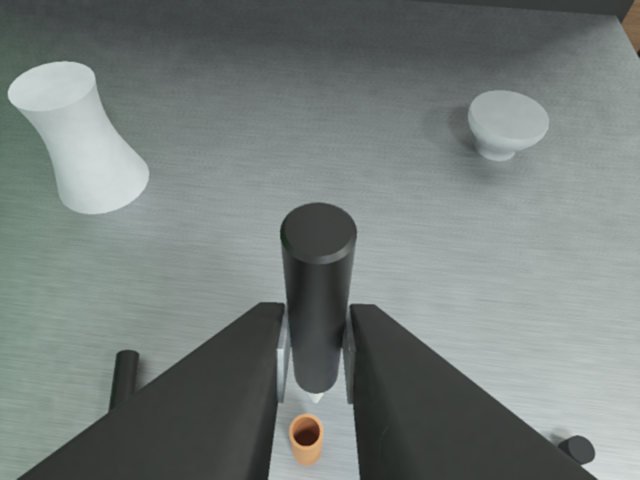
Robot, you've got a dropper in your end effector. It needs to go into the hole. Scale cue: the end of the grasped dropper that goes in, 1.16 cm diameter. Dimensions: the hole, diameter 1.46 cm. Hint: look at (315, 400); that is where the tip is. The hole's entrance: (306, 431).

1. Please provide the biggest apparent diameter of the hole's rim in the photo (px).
30 px
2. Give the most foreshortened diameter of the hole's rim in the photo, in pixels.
28 px
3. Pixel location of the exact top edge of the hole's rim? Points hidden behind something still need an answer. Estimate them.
(306, 417)
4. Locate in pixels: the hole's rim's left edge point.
(292, 431)
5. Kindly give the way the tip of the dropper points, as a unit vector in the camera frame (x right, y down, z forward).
[-0.01, 0.58, 0.81]
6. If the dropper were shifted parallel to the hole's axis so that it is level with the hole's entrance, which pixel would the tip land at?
(314, 440)
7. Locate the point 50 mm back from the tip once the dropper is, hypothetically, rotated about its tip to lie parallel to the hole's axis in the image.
(316, 350)
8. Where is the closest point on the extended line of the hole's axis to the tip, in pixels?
(304, 389)
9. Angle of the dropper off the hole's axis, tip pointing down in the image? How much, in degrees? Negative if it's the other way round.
0
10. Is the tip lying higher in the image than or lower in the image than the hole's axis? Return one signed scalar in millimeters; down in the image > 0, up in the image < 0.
4.2
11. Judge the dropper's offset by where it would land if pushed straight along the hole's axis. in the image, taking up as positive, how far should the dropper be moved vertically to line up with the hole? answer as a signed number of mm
+4.2 mm
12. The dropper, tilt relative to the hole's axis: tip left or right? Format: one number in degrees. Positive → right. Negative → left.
0
